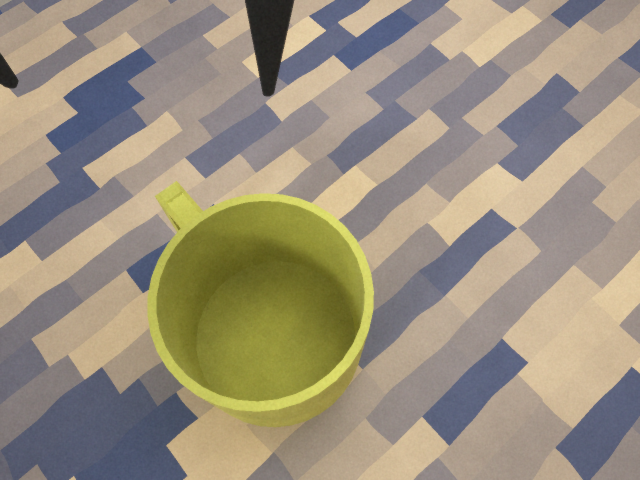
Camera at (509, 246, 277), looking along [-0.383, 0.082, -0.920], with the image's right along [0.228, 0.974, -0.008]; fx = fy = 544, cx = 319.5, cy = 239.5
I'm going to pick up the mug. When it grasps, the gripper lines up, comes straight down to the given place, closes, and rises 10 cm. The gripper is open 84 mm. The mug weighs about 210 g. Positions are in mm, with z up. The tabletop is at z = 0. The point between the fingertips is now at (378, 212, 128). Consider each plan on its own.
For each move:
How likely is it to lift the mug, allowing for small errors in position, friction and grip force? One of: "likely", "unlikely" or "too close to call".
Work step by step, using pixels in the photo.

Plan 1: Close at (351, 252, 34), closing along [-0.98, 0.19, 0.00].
Open fingertips: (266, 84) and (267, 221)
Their height above the table: 34 mm
Way in: a finger hits the mug at (262, 193).
Answer: unlikely

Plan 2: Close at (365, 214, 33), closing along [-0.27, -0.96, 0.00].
Open fingertips: (116, 184) and (281, 189)
Their height above the table: 33 mm
Way in: clear.
Between the pads: nothing. They close 10 mm to the side of it.
Answer: unlikely

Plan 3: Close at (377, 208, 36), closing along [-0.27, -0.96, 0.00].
Open fingertips: (105, 204) and (273, 210)
Their height above the table: 36 mm
Way in: clear.
The fingers overlap it by 26 mm from their tips.
They only catch its edge, so the first finger pushes it aside.
Answer: unlikely

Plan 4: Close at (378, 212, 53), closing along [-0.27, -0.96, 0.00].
Open fingertips: (100, 188) and (279, 195)
Their height above the table: 53 mm
Way in: clear.
The fingers overlap it by 9 mm from their tips.
They only catch its edge, so the first finger pushes it aside.
Answer: unlikely
